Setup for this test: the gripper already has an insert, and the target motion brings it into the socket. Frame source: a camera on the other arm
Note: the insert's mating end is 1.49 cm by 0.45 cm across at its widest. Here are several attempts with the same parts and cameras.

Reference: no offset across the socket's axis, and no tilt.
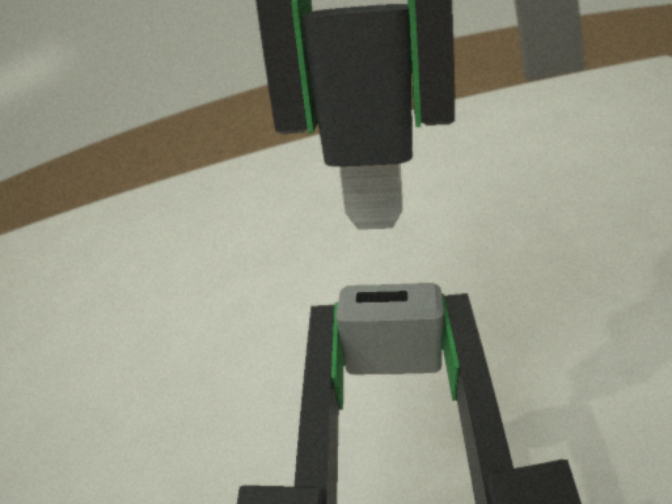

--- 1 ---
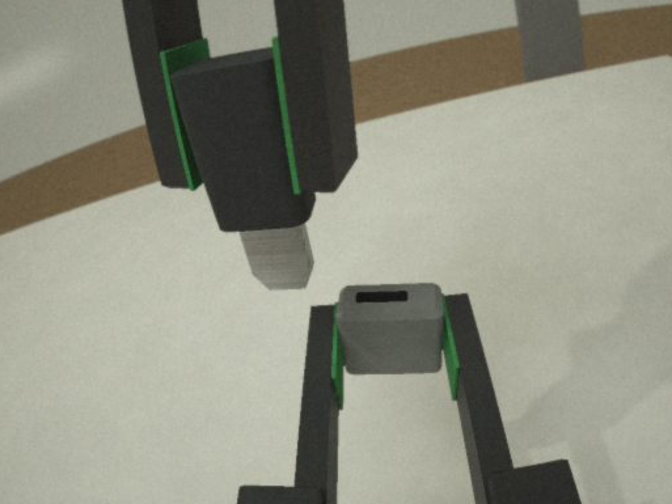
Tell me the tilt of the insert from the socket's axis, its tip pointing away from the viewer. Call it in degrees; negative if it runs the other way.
-1
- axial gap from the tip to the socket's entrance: 19.1 mm

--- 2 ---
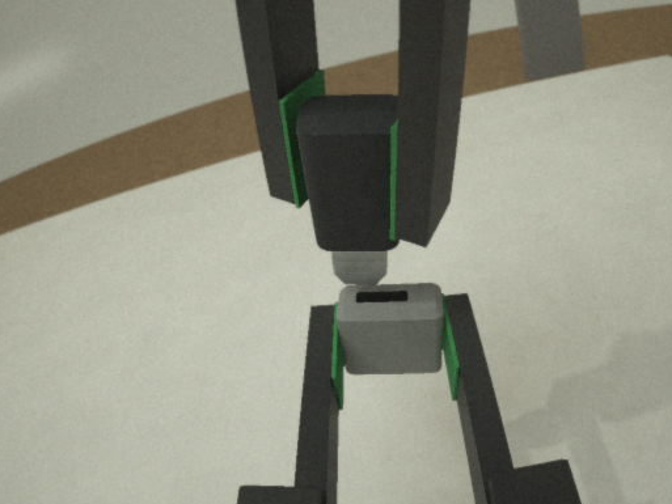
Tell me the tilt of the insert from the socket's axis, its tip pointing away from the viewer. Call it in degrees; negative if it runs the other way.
+13
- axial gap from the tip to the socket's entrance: 5.4 mm
